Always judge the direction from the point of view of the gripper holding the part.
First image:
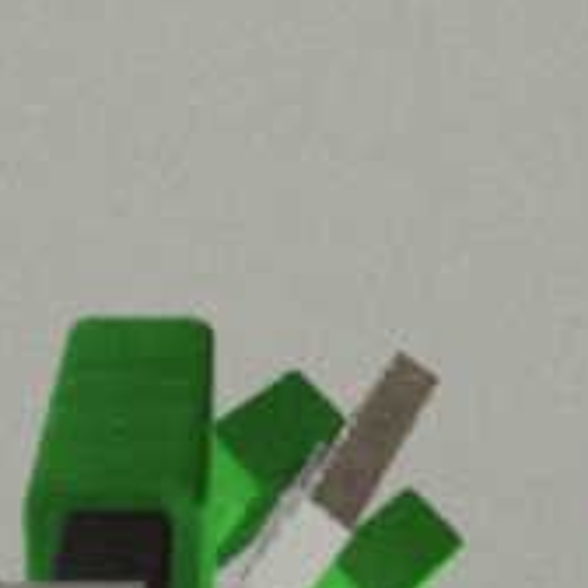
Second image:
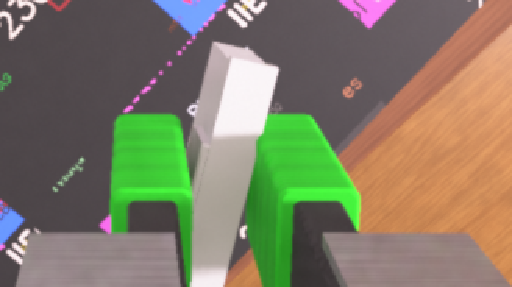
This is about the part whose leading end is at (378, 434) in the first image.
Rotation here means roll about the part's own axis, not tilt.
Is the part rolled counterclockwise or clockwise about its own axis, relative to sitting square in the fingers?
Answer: Clockwise
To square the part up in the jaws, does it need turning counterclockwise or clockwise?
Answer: Counterclockwise
